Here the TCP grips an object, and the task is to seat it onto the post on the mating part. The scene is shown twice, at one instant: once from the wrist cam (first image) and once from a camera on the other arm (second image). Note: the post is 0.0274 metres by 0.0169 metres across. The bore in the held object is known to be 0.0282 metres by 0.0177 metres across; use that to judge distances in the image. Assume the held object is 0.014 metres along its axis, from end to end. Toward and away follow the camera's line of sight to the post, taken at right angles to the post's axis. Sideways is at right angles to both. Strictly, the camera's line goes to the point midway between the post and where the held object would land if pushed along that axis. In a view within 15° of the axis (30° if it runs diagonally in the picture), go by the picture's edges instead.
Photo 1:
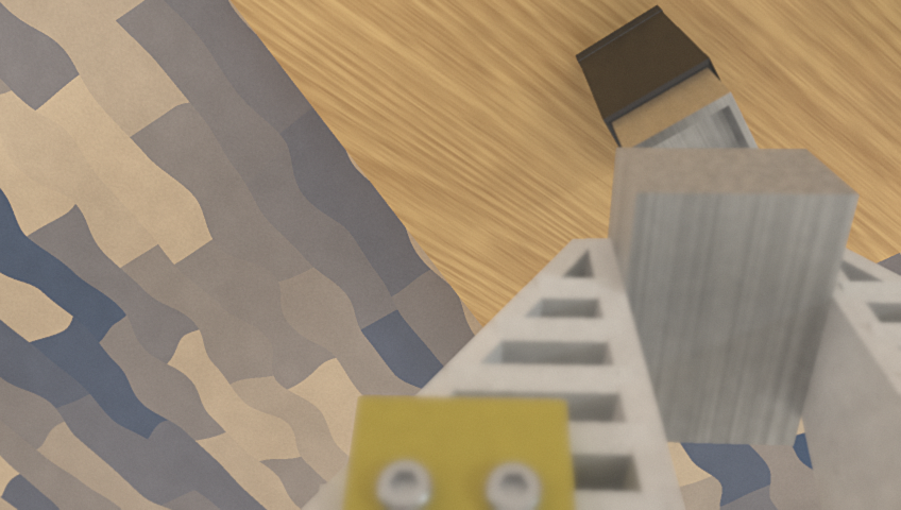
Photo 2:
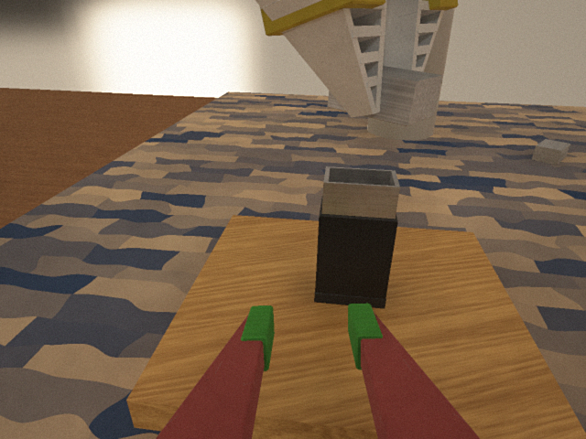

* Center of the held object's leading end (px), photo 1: [690, 268]
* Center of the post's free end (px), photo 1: [714, 194]
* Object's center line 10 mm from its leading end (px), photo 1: [711, 309]
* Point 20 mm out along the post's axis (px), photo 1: [756, 259]
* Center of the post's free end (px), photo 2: [360, 176]
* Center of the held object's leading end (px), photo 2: [380, 111]
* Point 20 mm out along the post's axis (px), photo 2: [366, 123]
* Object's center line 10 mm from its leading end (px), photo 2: [384, 83]
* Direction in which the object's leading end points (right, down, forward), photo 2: [-0.06, 0.87, 0.49]
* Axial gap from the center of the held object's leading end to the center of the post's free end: 22.8 mm
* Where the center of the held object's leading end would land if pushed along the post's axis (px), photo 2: [373, 170]
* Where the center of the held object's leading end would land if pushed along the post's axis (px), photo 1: [654, 192]
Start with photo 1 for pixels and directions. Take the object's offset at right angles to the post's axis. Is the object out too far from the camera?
No
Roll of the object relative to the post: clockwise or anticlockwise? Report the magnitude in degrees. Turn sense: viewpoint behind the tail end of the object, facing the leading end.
Clockwise, 33°
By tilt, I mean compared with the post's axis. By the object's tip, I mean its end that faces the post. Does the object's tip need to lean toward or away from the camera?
It needs to lean toward the camera.
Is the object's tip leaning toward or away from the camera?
It's leaning away from the camera.
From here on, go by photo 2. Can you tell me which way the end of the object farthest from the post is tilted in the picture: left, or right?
Right
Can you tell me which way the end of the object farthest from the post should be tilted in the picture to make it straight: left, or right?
Left
